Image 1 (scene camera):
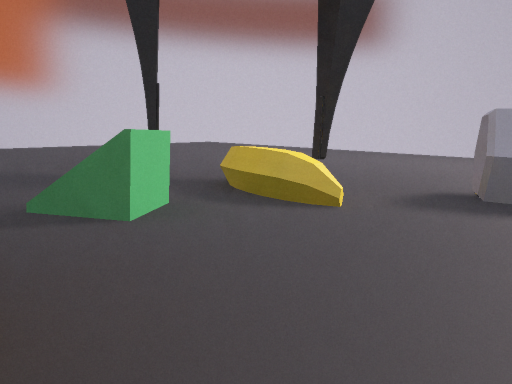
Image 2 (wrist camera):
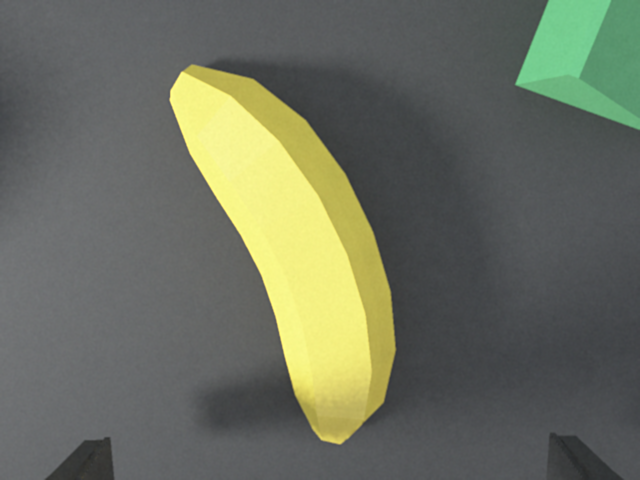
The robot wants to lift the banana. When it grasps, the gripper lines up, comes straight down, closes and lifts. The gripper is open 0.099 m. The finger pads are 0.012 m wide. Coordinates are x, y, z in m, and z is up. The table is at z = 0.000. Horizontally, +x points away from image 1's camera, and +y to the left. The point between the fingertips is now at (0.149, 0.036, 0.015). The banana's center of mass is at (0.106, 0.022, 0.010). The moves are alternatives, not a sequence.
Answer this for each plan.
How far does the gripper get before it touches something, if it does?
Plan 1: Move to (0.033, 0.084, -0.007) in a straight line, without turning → About 0.056 m
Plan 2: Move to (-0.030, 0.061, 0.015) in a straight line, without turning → About 0.069 m
